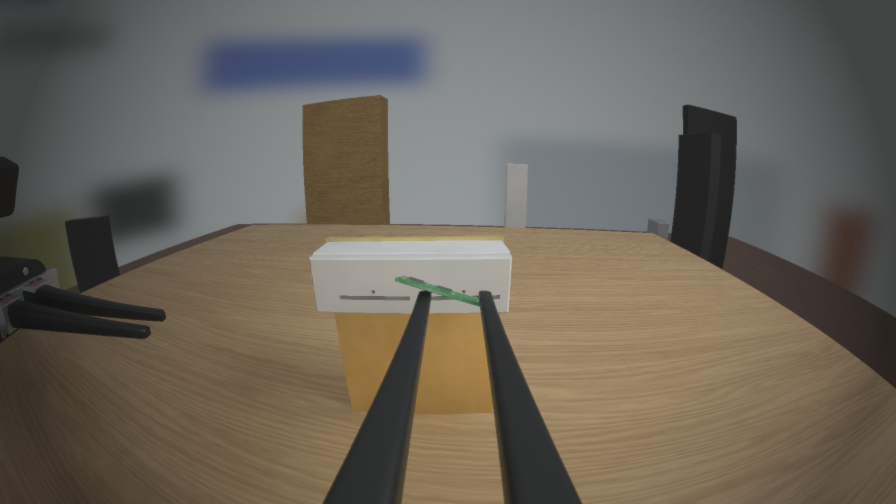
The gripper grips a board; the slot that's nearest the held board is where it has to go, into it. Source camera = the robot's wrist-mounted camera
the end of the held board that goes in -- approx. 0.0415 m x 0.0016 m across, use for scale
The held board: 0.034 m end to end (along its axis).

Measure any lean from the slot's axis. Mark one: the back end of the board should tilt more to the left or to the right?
left

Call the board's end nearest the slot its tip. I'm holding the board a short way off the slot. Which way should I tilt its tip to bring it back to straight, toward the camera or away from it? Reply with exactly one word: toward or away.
toward

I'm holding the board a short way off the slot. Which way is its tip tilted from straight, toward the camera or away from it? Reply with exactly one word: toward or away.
away

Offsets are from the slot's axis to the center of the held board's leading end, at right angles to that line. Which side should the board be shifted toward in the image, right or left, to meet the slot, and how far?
Right, 12 mm

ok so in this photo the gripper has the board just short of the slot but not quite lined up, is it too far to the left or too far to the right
too far to the left

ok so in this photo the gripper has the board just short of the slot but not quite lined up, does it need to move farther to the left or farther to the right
farther to the right

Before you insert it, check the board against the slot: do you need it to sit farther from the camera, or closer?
Farther

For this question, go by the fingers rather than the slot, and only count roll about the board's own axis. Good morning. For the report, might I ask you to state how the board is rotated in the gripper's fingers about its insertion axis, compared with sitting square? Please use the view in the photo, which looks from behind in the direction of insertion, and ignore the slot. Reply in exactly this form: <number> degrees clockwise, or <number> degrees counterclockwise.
17 degrees clockwise

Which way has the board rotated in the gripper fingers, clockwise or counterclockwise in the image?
Clockwise

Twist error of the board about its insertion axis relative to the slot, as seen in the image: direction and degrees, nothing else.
clockwise 18°

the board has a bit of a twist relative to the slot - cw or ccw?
cw

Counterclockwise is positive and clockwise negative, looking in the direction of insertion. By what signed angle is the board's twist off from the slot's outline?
-18°
